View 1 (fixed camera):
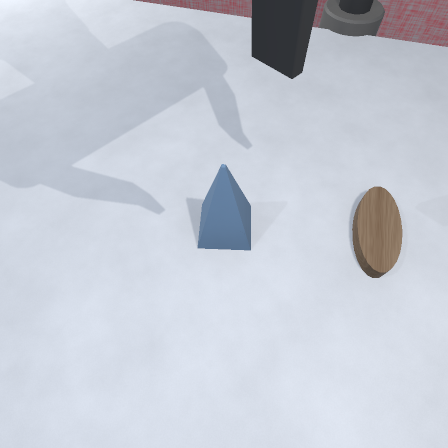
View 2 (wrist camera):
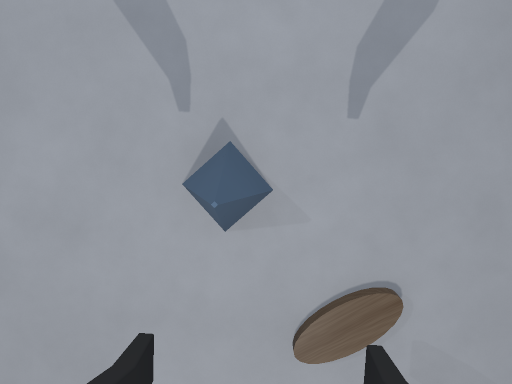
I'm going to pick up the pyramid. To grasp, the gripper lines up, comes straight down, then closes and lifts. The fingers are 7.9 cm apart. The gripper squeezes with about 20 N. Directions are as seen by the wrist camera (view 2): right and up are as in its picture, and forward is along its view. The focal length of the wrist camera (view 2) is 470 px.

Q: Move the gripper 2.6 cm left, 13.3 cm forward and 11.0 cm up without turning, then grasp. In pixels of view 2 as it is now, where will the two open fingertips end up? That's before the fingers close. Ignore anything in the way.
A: [157, 118] and [277, 123]

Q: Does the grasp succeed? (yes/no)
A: no

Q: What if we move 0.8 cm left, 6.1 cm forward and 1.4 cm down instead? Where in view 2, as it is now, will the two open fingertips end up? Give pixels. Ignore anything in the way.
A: [164, 342] and [320, 350]

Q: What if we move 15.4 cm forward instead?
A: [201, 280] and [313, 286]
